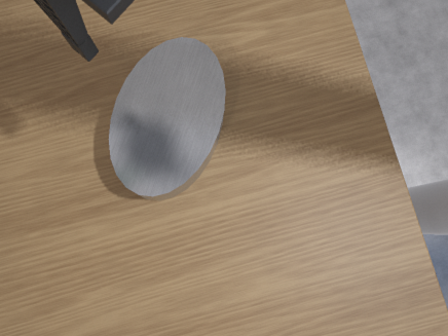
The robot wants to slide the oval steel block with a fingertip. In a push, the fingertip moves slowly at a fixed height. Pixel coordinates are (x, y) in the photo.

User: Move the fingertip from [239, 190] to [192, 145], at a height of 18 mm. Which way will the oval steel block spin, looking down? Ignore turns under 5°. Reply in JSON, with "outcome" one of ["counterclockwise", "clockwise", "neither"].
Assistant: {"outcome": "neither"}
